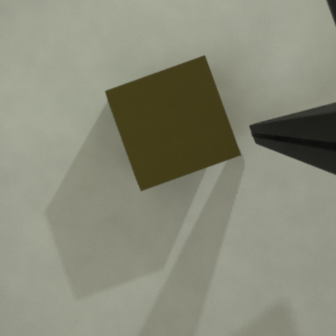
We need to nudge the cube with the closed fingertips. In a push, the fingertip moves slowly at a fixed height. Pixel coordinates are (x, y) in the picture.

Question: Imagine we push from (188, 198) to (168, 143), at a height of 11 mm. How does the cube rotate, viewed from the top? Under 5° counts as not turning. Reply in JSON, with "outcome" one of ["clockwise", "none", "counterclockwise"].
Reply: {"outcome": "none"}
